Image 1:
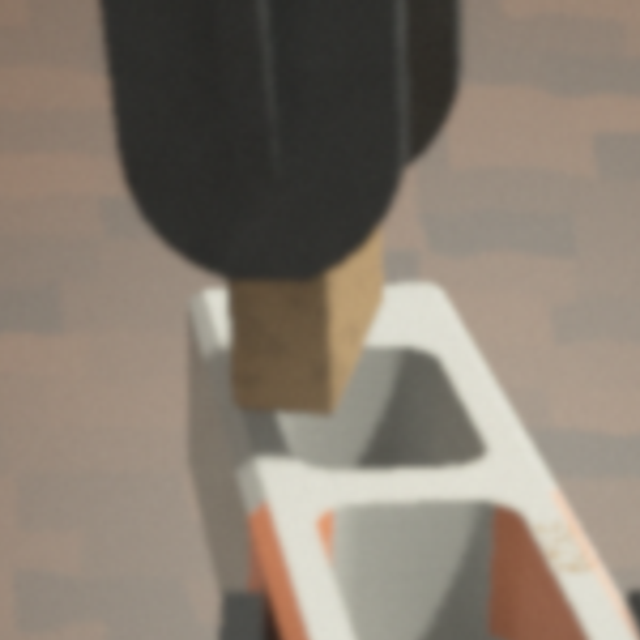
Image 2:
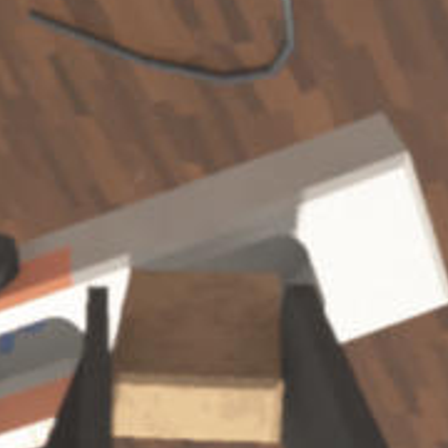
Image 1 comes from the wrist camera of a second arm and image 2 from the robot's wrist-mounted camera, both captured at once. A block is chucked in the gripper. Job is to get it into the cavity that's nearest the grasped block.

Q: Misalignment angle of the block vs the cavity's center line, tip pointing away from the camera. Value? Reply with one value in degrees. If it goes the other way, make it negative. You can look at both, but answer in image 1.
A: 7
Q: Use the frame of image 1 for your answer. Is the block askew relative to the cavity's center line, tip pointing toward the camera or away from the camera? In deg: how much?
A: Away, 7°
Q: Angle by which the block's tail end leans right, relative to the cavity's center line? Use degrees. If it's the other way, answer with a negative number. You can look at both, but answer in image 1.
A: -3
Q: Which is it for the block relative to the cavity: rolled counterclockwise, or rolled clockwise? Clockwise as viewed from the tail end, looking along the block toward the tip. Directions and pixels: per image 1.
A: Clockwise
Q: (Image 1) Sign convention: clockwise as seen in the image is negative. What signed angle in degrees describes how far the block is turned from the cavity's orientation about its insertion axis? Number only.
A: -21
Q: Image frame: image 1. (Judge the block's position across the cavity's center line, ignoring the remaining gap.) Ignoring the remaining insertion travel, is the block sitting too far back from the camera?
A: No.
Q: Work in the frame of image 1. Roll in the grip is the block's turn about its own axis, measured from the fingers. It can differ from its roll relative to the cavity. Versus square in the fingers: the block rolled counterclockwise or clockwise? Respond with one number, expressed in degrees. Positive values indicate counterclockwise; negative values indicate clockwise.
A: 0
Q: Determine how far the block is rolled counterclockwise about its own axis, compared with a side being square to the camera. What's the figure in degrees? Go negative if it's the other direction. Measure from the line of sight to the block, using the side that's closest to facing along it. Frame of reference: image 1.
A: -14
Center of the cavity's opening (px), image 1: [369, 404]
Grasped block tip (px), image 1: [311, 359]
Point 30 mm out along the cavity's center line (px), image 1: [379, 49]
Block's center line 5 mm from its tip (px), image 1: [309, 304]
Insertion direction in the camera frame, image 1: [-0.01, 0.94, 0.35]
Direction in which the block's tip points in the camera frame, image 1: [0.05, 0.89, 0.46]
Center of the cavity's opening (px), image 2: [223, 308]
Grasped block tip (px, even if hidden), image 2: [203, 296]
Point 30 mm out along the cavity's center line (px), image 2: [248, 419]
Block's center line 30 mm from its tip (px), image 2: [193, 402]
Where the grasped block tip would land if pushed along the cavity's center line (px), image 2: [200, 281]
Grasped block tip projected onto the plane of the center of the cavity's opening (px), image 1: [310, 413]
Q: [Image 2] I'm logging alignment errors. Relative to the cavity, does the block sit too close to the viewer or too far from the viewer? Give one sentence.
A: It sits too close to the viewer.
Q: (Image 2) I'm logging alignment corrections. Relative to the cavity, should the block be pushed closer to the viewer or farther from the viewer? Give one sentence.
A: It should be pushed farther from the viewer.
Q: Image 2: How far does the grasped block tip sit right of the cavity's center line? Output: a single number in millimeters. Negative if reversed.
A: -2.4
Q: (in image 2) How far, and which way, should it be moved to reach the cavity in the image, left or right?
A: 2.4 mm right
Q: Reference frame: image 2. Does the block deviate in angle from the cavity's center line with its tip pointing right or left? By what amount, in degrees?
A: Right, 7°
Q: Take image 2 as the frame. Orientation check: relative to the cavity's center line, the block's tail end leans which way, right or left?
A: Left
